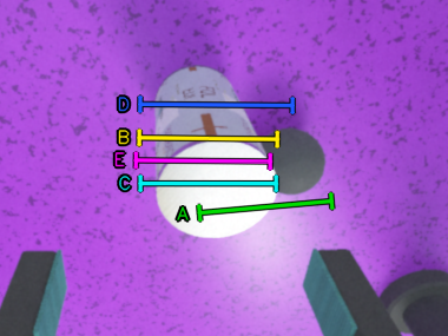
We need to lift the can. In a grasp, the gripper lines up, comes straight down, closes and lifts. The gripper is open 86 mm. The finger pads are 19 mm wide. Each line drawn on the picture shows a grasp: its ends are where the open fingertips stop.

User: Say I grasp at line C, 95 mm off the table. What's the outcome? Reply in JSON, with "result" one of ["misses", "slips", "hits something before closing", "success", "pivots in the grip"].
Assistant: {"result": "success"}
